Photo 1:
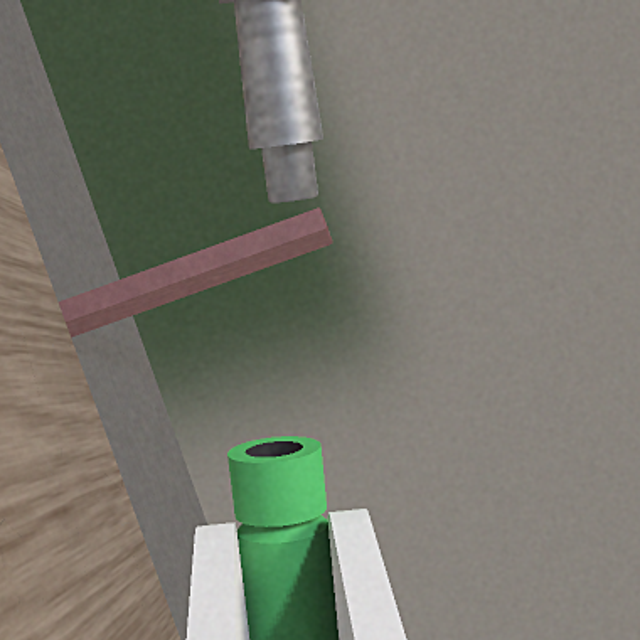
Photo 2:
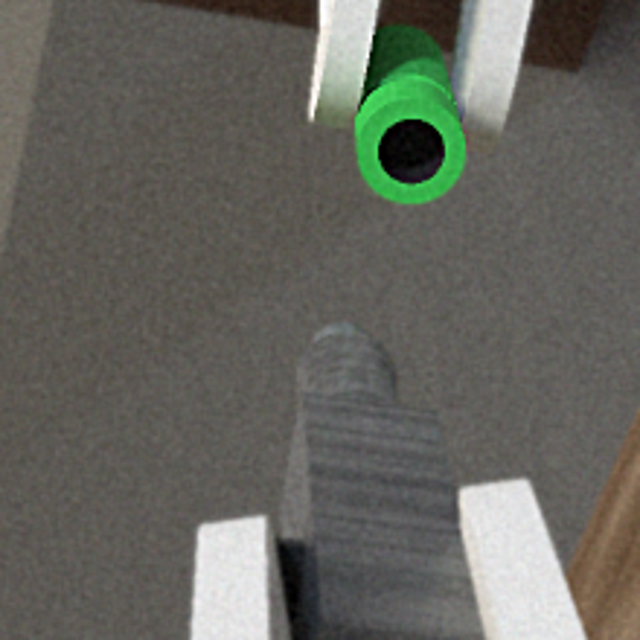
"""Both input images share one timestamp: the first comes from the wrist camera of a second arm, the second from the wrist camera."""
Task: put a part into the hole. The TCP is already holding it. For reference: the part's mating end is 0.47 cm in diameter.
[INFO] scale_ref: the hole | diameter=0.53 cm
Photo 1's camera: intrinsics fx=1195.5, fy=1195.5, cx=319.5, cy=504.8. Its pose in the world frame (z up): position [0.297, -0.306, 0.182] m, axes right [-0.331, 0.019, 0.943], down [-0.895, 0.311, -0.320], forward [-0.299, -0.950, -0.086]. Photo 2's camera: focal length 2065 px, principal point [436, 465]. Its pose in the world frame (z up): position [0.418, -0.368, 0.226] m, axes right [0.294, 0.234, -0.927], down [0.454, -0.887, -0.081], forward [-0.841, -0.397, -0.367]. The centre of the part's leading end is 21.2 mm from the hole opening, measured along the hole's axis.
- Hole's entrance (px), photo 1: [274, 449]
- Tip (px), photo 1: [293, 199]
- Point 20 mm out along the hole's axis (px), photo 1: [250, 225]
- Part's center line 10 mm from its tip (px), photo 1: [278, 86]
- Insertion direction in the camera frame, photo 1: [0.09, 0.95, 0.31]
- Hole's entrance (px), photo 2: [411, 151]
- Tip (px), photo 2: [342, 351]
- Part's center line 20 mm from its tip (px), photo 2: [359, 473]
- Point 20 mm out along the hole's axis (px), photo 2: [425, 232]
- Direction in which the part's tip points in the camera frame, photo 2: [-0.09, -0.43, 0.90]
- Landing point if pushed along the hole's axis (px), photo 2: [338, 253]
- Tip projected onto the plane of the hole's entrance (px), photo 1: [314, 420]
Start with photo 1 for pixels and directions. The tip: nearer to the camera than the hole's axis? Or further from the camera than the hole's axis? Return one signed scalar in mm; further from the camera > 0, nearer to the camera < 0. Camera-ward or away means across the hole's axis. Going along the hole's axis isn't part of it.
9.3
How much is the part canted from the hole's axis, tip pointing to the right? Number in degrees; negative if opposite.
2
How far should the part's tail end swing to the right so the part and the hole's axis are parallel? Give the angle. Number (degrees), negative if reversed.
2
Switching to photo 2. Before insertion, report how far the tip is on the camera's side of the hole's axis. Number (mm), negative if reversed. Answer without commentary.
-7.7
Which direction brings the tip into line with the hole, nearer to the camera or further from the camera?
Nearer
